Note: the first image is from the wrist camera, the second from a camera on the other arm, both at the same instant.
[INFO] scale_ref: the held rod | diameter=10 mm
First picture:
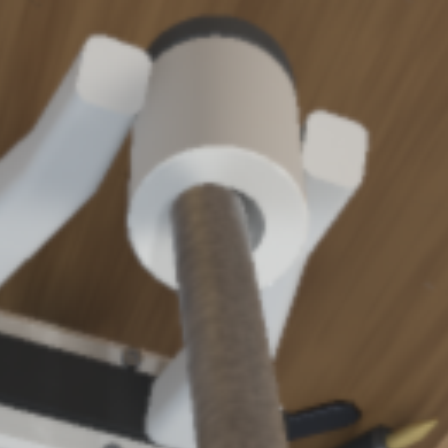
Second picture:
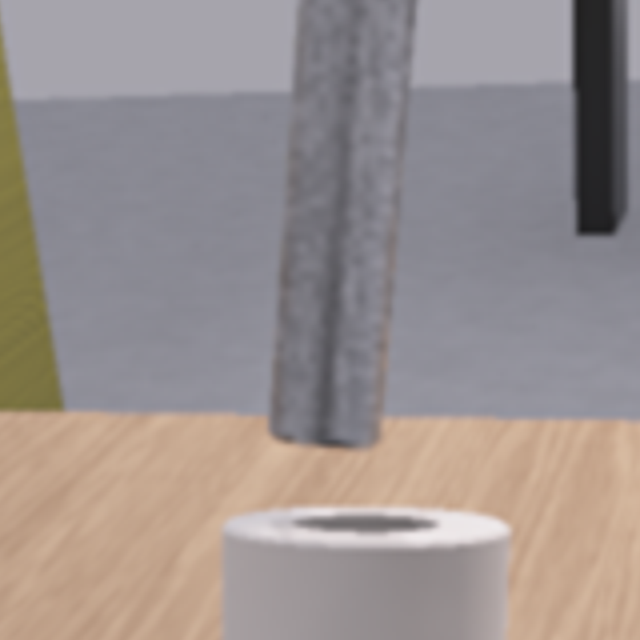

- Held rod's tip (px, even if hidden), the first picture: (206, 212)
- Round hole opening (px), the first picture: (218, 226)
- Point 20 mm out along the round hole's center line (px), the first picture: (220, 314)
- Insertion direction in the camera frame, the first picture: [-0.05, -0.68, 0.73]
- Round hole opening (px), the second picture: (365, 523)
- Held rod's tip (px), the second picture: (323, 444)
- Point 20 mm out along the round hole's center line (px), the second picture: (368, 284)
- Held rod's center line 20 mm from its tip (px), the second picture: (341, 209)
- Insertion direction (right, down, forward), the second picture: [-0.01, 0.97, 0.25]
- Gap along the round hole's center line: 6.3 mm
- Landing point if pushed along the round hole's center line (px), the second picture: (323, 515)
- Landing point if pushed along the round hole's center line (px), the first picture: (206, 187)

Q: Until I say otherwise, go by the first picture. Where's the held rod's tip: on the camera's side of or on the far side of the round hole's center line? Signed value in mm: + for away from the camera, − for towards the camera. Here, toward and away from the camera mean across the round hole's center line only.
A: -6.4

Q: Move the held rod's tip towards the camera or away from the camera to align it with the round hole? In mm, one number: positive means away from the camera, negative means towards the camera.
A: 6.4

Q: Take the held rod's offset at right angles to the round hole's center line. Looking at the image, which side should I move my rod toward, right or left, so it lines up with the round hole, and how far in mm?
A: Right, 1.6 mm

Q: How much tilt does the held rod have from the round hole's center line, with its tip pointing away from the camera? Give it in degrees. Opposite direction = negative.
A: 0

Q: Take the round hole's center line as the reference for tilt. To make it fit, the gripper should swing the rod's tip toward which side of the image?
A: Right
